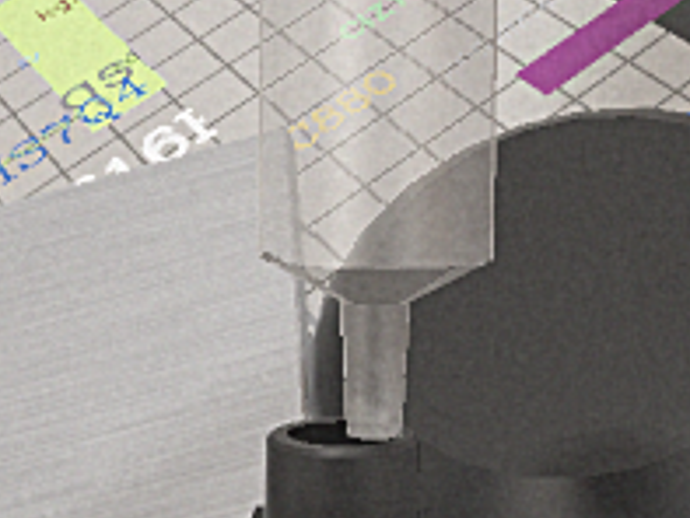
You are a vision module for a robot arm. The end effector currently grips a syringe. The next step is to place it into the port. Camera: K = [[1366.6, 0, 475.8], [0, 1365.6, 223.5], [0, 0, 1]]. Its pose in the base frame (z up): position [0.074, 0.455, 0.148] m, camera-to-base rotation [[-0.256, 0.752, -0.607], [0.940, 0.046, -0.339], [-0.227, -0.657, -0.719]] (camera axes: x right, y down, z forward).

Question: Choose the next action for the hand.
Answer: Shift the syringe 2.1 mm left and 1.6 mm to the far side. Then slide it straight in.
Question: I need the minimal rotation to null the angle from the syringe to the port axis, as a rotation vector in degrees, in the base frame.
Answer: [0, 0, 0]
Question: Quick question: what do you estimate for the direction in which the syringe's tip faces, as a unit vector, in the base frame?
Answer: [0.71, 0.01, -0.70]
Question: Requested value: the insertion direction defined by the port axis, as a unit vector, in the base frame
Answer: [0.71, 0.00, -0.70]
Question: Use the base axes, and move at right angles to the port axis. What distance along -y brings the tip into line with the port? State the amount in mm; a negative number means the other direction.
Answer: 2.6
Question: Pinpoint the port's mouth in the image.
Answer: (343, 432)
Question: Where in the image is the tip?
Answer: (374, 433)
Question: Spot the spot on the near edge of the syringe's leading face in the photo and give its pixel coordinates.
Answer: (374, 439)
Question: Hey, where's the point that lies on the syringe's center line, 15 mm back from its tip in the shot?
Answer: (376, 212)
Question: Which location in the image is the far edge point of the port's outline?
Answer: (344, 420)
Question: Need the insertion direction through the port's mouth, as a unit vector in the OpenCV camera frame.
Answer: [-0.02, 1.00, 0.07]
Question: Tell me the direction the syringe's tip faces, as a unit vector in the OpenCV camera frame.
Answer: [-0.02, 1.00, 0.07]
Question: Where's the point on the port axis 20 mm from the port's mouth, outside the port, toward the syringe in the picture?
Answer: (347, 142)
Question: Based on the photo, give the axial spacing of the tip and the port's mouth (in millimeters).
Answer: 0.4 mm
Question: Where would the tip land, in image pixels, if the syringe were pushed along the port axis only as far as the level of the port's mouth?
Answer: (373, 438)
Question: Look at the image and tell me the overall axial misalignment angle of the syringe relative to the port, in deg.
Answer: 0 degrees
